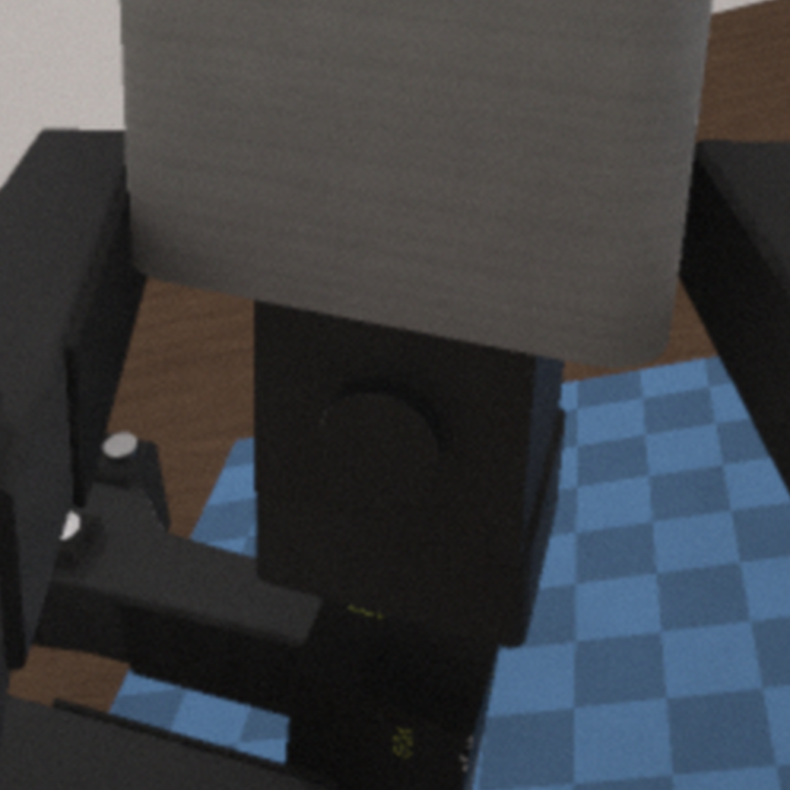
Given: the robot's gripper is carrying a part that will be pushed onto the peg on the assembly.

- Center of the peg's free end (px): [401, 644]
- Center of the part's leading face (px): [411, 539]
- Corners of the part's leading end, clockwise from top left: [322, 446], [559, 500], [523, 655], [250, 581]
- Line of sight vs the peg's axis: 38 degrees
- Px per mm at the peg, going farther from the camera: 8.8
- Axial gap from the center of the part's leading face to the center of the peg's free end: 12 mm
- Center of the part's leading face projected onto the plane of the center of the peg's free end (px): [400, 623]

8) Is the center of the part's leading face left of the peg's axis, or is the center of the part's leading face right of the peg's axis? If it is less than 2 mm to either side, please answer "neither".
neither

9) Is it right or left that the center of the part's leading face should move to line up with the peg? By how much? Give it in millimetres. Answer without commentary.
0 mm

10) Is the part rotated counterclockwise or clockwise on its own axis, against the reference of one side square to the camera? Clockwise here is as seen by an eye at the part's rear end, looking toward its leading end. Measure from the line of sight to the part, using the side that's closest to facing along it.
Clockwise

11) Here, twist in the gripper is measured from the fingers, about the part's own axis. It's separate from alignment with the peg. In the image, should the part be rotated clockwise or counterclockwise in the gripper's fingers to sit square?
counterclockwise

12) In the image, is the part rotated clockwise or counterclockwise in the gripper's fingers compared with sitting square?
clockwise

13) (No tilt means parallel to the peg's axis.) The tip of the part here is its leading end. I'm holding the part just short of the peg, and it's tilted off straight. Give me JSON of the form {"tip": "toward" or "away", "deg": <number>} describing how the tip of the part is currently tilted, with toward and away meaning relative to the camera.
{"tip": "toward", "deg": 7}

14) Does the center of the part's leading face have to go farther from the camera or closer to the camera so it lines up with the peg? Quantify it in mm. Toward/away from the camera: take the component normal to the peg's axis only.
2 mm closer

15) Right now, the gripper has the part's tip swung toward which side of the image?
Right

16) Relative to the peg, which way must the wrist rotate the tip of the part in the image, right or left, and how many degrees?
Left, 4 degrees
